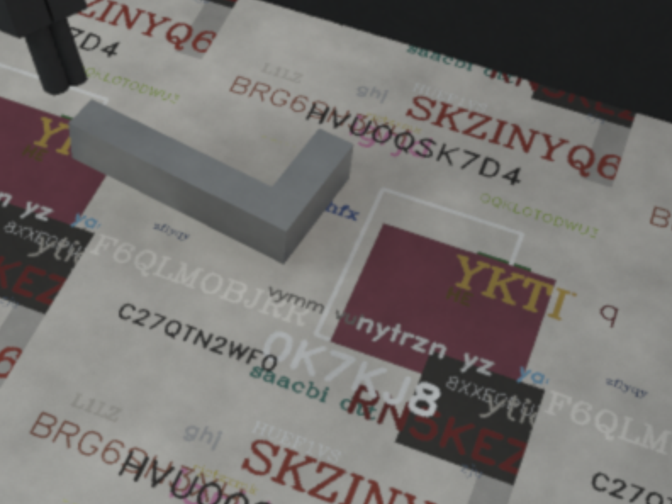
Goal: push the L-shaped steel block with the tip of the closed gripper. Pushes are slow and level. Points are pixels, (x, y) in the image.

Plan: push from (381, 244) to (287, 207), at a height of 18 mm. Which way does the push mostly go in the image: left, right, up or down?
left

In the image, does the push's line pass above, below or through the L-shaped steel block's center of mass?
Through it

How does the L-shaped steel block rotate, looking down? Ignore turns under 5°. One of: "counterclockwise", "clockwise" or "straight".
straight
